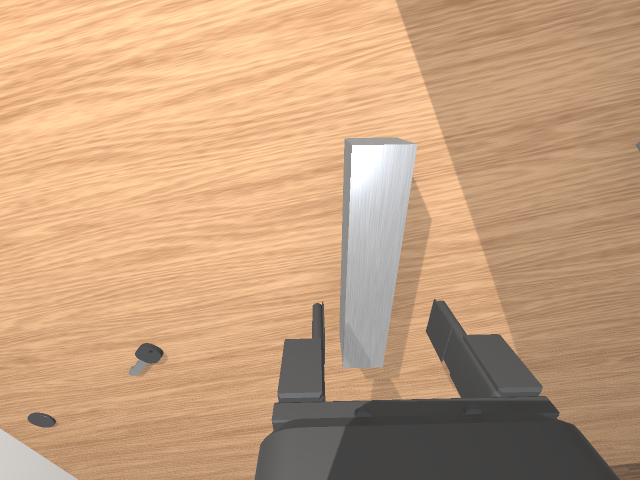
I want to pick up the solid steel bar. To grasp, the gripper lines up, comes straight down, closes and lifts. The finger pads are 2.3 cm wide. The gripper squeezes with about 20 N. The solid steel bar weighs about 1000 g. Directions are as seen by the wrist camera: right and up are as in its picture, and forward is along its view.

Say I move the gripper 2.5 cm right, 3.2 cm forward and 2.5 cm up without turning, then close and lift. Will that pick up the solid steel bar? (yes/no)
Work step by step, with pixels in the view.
Open fingertips: [361, 263] and [446, 261]
Their height above the table: 0.9 cm
Way in: a finger hits the solid steel bar at [365, 299].
Answer: no

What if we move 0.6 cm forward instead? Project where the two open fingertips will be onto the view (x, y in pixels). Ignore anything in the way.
[323, 314] and [424, 312]

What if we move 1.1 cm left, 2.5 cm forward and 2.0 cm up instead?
[305, 272] and [393, 270]

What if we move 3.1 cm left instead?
[264, 318] and [370, 315]

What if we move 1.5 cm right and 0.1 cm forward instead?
[352, 317] and [456, 314]

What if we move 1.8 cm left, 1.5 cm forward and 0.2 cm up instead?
[292, 306] and [387, 304]

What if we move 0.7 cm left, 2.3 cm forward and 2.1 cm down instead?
[311, 340] and [401, 338]

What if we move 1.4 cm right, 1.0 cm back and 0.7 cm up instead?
[354, 309] and [468, 306]

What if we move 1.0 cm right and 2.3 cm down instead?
[343, 361] and [448, 358]
